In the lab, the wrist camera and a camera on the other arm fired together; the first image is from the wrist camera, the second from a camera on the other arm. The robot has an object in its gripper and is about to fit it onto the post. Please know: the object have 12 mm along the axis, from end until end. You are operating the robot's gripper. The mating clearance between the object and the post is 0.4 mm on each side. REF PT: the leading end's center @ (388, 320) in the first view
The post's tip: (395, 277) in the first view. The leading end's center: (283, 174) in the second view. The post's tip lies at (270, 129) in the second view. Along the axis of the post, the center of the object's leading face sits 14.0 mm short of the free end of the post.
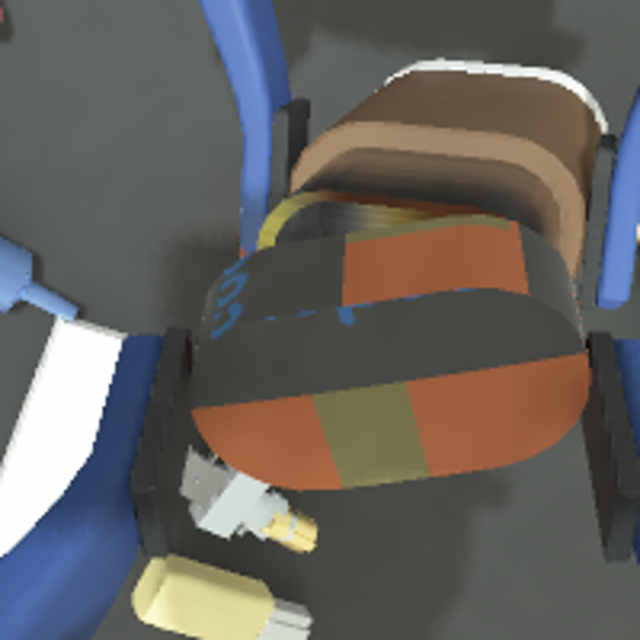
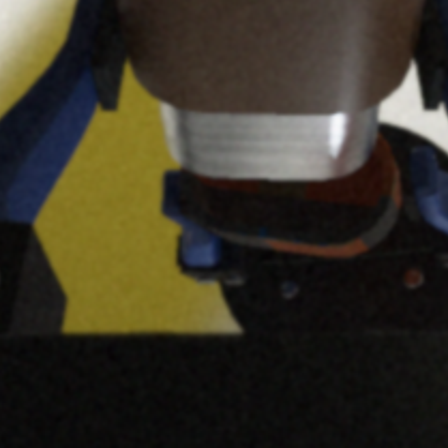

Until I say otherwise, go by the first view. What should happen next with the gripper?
Swing the object's rear end 13 degrees left and 17 degrees up in the image, pivoting on its leading end. Twist it 12 degrees clockwise, as seen from its rear end. Move the object 2.5 mm left. Then slide it straight on.

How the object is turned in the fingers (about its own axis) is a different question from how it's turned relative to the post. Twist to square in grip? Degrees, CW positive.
+12°
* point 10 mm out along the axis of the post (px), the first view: (375, 308)
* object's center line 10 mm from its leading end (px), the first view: (388, 382)
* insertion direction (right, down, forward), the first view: [0.24, -0.20, 0.95]
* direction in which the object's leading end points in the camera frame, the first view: [0.01, -0.48, 0.88]
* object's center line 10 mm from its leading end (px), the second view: (295, 187)
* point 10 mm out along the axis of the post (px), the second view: (270, 160)
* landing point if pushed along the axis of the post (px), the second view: (284, 132)
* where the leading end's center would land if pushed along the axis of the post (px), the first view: (416, 276)
